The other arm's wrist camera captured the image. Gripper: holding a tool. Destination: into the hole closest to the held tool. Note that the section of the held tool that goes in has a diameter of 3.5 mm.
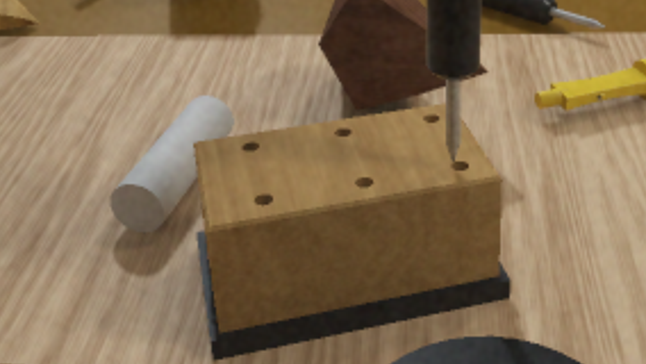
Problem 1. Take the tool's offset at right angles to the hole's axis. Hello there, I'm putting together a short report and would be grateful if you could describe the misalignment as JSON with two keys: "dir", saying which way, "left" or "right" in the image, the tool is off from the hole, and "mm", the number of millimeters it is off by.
{"dir": "left", "mm": 1.7}

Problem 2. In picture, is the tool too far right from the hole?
No

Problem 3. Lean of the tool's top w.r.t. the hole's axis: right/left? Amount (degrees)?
0°

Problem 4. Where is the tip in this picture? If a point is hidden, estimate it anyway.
[452, 162]

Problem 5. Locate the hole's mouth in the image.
[459, 166]

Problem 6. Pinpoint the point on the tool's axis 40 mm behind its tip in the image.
[453, 13]

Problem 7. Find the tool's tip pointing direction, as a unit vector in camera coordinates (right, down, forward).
[0.01, 0.90, 0.43]

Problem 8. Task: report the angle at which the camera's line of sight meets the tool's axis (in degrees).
57°

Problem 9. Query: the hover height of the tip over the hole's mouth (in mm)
1.5 mm

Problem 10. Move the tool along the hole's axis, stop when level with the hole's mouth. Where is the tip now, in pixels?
[452, 167]
